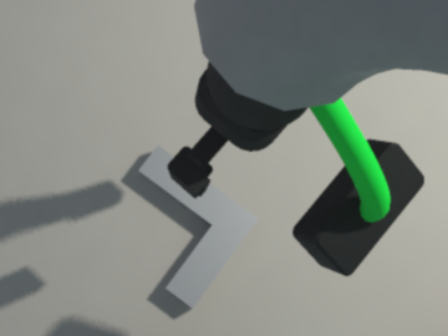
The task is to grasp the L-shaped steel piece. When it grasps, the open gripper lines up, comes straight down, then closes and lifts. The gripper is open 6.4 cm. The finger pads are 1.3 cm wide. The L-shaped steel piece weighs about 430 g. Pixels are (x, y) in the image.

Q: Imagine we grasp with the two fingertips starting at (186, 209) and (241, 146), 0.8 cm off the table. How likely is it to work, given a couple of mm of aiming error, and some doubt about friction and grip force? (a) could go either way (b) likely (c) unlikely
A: a
